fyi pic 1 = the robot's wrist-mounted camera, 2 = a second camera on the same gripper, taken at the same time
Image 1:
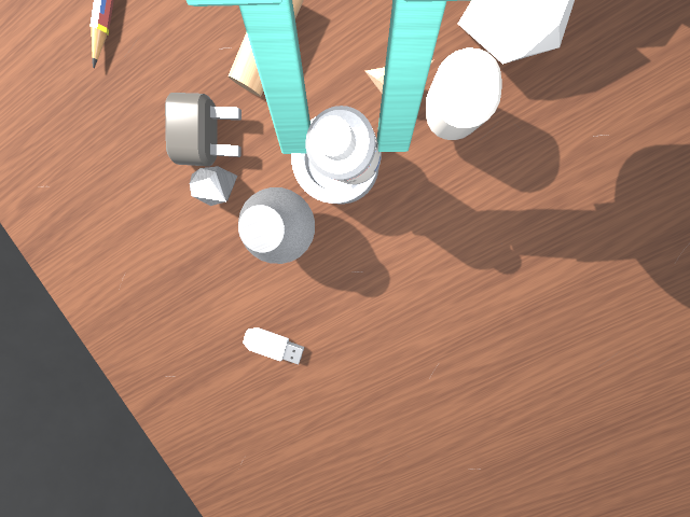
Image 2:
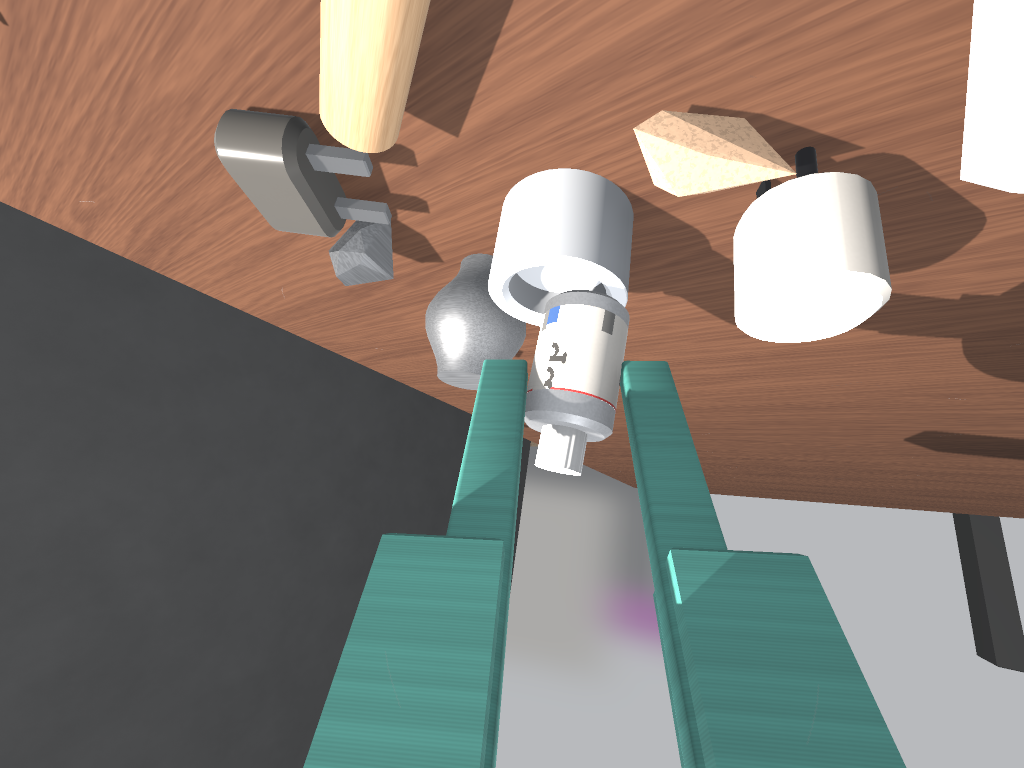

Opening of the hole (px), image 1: (334, 158)
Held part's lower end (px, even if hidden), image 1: (354, 157)
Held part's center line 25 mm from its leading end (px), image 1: (346, 149)
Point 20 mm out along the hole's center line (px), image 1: (328, 152)
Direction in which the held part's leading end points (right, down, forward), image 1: [0.18, -0.17, 0.97]
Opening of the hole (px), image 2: (556, 298)
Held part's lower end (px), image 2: (587, 309)
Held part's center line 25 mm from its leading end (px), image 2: (574, 377)
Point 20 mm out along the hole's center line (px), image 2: (549, 351)
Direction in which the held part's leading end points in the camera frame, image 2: [0.22, -0.93, 0.29]
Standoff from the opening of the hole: 3.0 mm
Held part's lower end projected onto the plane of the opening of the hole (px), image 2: (588, 301)
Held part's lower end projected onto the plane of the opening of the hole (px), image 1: (354, 158)
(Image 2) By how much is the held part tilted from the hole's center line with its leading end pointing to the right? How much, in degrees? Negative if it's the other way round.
4.0
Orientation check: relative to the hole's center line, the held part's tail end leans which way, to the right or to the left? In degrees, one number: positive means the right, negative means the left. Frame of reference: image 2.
-4.0
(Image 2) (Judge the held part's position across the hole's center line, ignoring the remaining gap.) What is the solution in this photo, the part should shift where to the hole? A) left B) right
A
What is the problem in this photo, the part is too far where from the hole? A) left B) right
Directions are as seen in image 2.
B
